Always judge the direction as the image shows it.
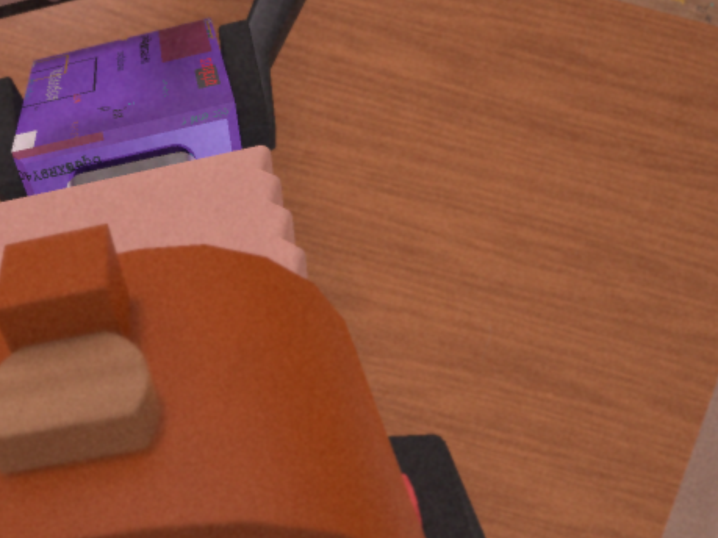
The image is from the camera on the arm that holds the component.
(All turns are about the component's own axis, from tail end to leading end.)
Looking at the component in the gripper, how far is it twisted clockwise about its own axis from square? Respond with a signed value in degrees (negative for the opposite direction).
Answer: -11
